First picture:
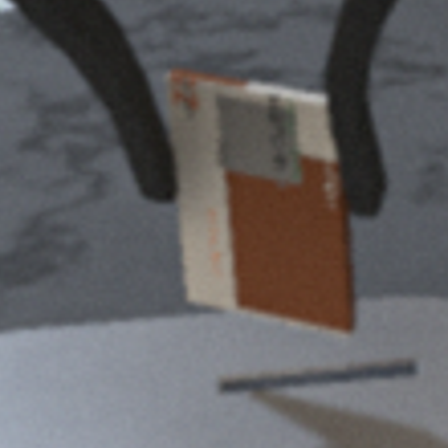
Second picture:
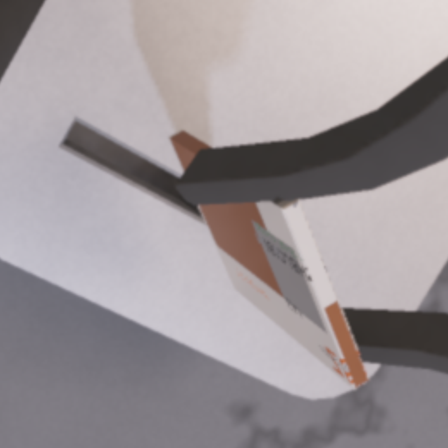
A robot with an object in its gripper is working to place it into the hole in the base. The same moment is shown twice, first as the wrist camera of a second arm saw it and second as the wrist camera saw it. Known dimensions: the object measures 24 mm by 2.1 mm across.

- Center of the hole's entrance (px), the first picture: (320, 375)
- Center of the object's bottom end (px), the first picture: (271, 316)
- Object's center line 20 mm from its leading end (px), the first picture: (260, 175)
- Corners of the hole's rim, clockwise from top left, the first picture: (221, 377), (416, 359), (419, 373), (222, 391)
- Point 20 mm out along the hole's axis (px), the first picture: (310, 239)
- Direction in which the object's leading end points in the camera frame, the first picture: [0.02, 0.90, 0.43]
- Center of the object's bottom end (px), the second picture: (208, 211)
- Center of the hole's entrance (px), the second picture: (147, 175)
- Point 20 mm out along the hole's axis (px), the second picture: (205, 218)
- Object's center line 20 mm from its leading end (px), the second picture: (277, 261)
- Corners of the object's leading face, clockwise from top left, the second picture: (167, 136), (181, 128), (246, 280), (233, 288)
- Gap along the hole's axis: 9.6 mm
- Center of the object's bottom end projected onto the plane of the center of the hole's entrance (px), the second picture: (181, 191)
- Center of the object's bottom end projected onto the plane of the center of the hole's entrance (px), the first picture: (276, 380)
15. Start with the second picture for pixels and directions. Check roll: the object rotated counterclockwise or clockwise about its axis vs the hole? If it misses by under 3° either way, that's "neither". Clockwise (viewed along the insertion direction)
Clockwise
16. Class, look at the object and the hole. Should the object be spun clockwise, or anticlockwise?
anticlockwise
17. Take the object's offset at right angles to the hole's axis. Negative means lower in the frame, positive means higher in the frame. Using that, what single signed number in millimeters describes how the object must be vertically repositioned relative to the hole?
+2.8 mm
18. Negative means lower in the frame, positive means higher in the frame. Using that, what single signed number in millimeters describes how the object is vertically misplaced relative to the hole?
-2.8 mm
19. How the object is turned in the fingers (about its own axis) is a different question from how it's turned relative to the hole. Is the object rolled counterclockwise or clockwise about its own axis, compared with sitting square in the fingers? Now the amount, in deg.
Clockwise, 14°
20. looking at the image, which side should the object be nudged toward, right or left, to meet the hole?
left
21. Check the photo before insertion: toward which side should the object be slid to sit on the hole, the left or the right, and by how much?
The left, 4.9 mm
